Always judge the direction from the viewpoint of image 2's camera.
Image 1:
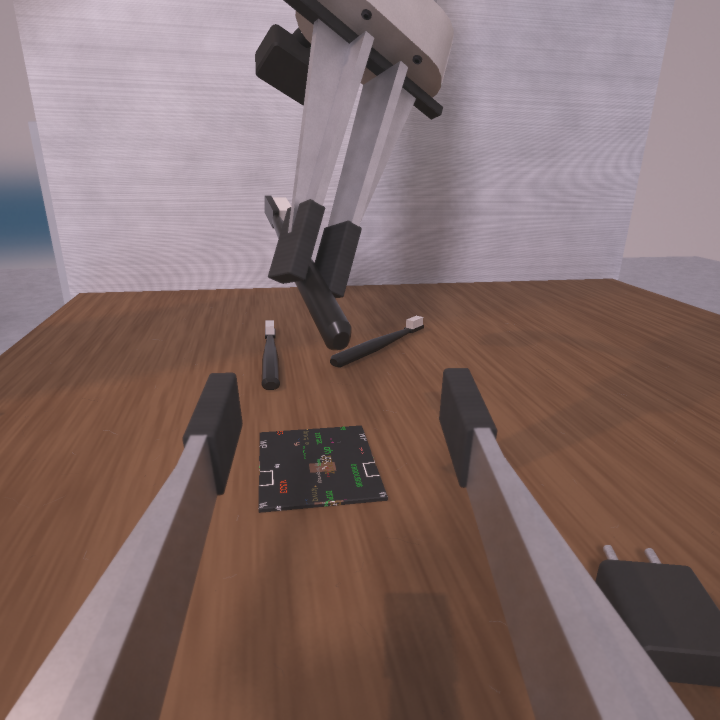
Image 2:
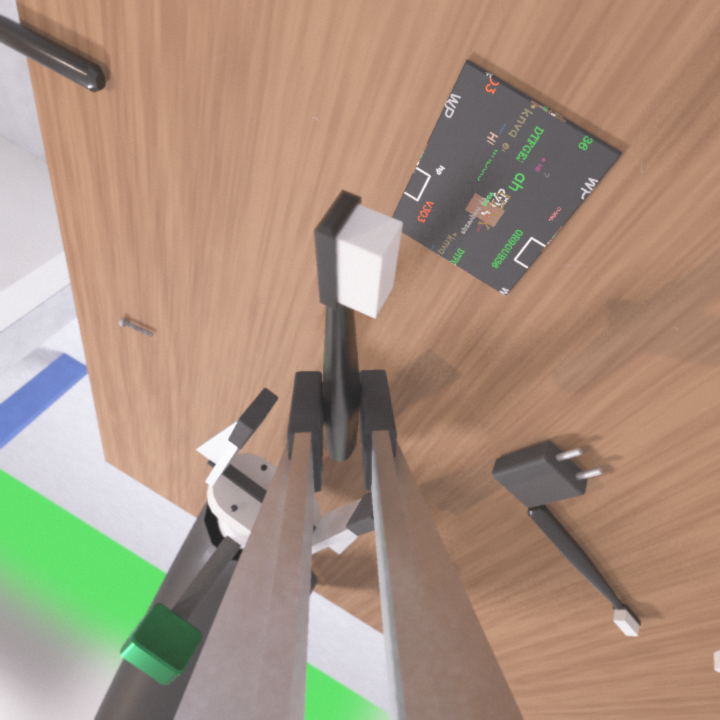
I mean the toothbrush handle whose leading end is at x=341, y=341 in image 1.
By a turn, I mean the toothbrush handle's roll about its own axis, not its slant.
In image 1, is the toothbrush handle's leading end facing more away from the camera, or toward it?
Toward

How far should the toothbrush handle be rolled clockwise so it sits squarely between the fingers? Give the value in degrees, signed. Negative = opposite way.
-29
